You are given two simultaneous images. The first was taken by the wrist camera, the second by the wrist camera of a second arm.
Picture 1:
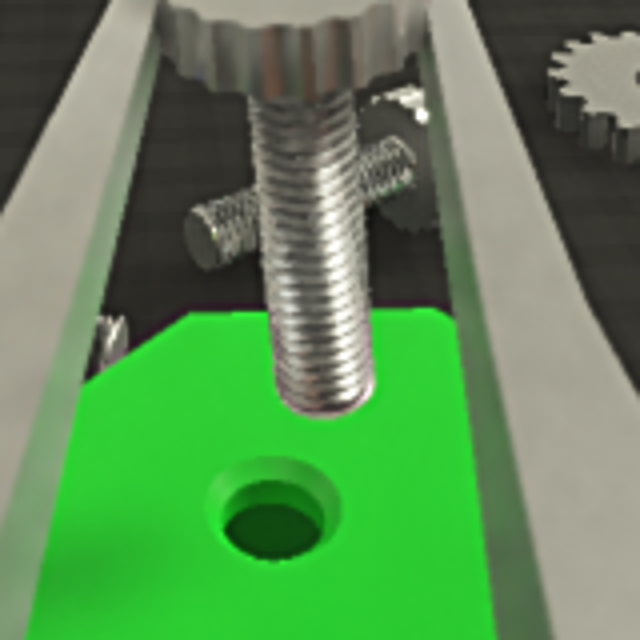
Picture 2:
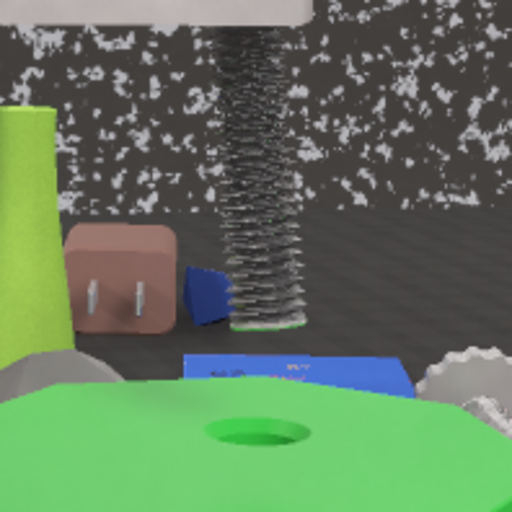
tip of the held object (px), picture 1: [324, 385]
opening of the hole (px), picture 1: [273, 505]
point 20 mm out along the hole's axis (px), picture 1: [281, 367]
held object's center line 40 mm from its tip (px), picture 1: [301, 96]
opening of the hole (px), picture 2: [257, 431]
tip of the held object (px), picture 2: [268, 326]
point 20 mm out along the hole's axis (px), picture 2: [260, 303]
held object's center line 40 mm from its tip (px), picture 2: [247, 52]
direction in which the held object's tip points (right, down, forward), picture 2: [0.07, 0.98, 0.16]
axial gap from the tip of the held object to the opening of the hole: 18 mm
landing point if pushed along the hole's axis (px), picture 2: [264, 440]
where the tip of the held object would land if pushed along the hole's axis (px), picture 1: [316, 506]

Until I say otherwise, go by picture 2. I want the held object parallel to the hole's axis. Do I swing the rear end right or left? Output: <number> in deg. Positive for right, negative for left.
6.2

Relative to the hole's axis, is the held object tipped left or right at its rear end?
left

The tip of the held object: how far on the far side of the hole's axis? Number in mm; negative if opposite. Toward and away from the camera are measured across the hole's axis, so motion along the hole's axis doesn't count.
-5

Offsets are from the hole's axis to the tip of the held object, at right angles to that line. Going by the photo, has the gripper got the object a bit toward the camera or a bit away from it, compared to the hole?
A bit toward the camera, 5 mm.

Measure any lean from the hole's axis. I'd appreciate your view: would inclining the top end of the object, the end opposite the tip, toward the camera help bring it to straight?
Yes

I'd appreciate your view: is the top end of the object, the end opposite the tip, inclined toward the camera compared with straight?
No

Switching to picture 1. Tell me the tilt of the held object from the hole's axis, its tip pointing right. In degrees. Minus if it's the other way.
6.7

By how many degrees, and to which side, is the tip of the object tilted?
6.7° to the right
